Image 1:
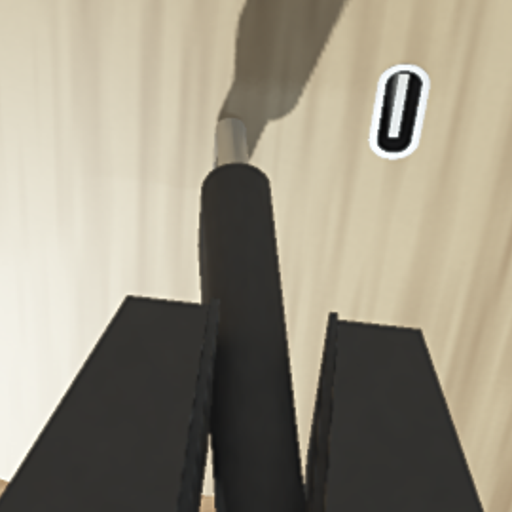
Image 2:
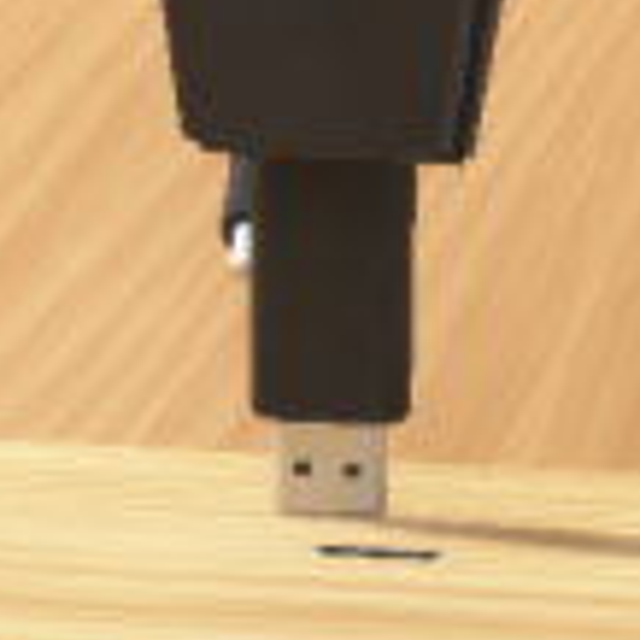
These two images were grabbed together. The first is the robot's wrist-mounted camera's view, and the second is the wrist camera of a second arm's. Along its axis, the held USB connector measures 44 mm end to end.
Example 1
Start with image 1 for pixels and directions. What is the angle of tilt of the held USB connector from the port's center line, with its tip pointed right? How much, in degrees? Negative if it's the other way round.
-6
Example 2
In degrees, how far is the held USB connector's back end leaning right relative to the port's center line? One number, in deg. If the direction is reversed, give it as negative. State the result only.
6
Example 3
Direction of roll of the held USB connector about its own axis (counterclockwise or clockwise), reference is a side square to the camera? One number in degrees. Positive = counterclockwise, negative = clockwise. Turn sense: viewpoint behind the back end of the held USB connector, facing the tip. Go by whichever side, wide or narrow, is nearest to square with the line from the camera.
-7
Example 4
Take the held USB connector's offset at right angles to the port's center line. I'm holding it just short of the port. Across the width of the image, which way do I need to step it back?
To the right.
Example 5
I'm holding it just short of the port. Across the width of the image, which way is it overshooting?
To the left.
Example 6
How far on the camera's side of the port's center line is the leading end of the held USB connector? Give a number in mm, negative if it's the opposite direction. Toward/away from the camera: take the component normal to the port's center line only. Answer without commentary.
-4
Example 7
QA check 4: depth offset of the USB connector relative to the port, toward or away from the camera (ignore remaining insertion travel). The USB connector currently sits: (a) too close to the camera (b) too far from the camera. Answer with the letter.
b
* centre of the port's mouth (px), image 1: [398, 112]
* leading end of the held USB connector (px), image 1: [228, 153]
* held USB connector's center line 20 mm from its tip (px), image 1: [243, 332]
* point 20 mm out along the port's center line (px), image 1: [408, 292]
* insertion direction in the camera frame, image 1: [0.03, -0.75, 0.66]
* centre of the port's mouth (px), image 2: [378, 553]
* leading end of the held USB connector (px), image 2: [329, 511]
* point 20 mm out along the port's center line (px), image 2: [386, 249]
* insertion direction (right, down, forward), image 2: [-0.04, 0.96, 0.27]
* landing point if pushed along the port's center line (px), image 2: [329, 514]
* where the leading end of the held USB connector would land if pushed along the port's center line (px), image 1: [228, 151]
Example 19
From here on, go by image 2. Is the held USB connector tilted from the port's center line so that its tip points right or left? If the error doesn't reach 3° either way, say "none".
none
